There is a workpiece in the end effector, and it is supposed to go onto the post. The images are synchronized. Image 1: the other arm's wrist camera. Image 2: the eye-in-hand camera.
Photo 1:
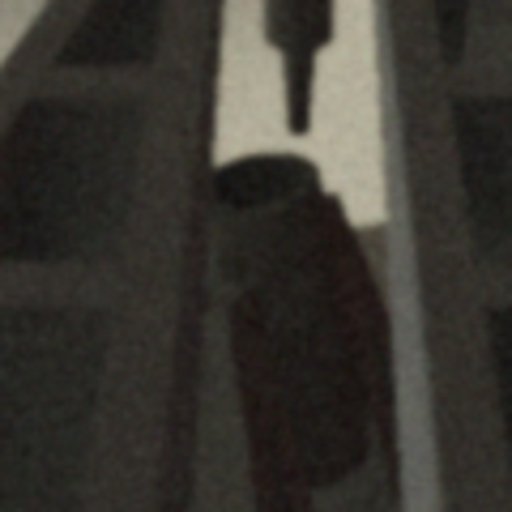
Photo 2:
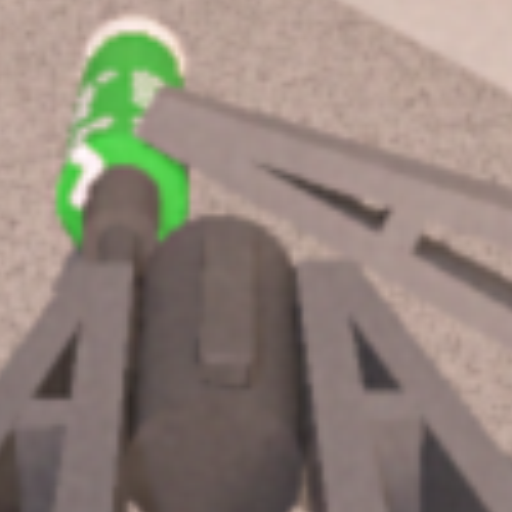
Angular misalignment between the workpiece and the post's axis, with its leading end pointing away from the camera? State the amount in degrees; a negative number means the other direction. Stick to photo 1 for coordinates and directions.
3

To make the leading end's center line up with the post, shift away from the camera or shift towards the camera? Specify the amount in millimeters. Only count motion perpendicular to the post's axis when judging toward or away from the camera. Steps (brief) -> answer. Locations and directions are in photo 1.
Photo 1: leading end at (256, 181), post at (298, 131)
Photo 2: leading end at (219, 280), post at (116, 277)
Let g be the gap along the axis, d the offset away from photo 1's camera, and s the offset to the right in photo 1
s ≈ -4.0 mm
In photo 1 it looks 4.5 mm out along the axis: 0.88 g - 0.48 d - 0.01 s = 4.5
In photo 2 it looks 8.2 mm across the axis (right is positive): -0.92 d - 0.4 s = 8.2
Solving: g = 1.2 mm, d = -7.2 mm
Final answer: Away, 7.2 mm

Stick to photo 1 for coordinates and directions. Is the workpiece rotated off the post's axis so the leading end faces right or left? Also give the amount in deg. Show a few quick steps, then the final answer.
Leading end at (256, 181)
20 mm back along its center line: (292, 370)
If it were straight, that would be at (257, 367)
The difference has a component of 35.1 px right
At about 10.51 px/mm, that's 35.1 / 10.51 = 3.3 mm
Its rear end leans asin(3.3 / 20) = 9° that way, so its leading end points left
Final answer: Left, 9°

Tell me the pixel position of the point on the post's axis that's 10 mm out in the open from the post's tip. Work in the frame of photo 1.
(298, 222)

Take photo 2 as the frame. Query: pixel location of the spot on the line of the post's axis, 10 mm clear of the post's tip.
(113, 315)

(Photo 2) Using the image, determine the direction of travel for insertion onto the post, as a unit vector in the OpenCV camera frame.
[-0.02, -0.25, 0.97]

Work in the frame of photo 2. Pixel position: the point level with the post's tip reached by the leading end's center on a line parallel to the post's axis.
(219, 276)

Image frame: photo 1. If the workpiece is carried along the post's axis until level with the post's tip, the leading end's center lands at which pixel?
(256, 170)

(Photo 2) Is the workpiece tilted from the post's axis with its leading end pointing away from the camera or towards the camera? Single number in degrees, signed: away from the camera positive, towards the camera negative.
-10
